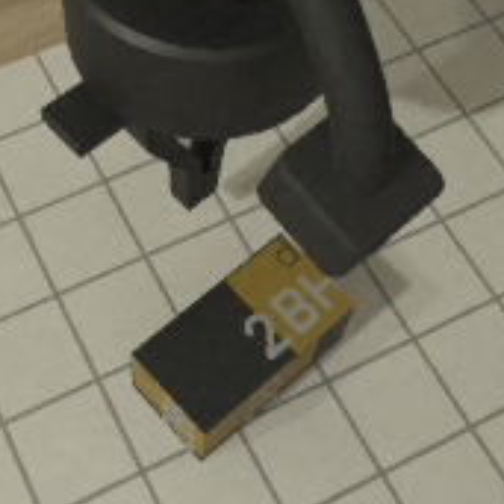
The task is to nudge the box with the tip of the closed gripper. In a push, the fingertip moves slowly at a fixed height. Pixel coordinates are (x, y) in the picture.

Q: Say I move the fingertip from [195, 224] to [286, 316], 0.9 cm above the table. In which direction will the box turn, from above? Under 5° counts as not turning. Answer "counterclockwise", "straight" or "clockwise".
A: clockwise
